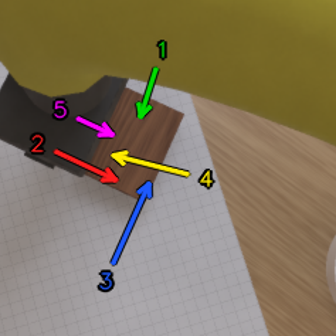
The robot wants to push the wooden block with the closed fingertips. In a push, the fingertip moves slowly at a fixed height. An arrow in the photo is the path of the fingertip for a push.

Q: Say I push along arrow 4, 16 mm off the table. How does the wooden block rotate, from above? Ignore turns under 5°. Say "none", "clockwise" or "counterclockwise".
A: clockwise
